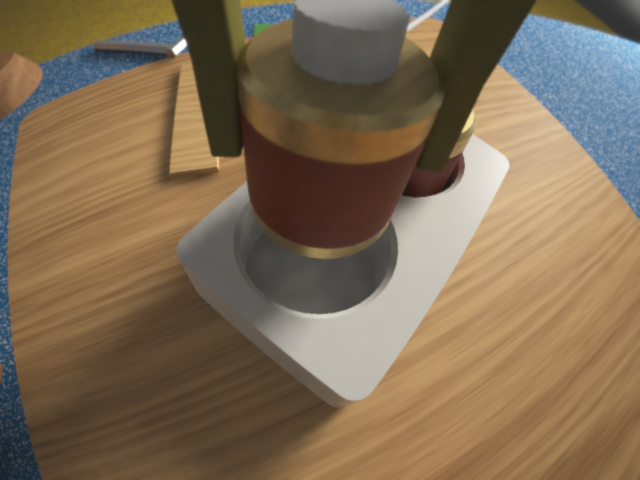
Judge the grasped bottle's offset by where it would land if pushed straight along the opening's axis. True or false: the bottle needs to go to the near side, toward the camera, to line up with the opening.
True
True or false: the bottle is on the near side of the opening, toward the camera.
False
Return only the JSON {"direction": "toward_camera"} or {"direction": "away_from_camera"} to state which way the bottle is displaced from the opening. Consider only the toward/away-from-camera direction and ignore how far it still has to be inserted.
{"direction": "away_from_camera"}
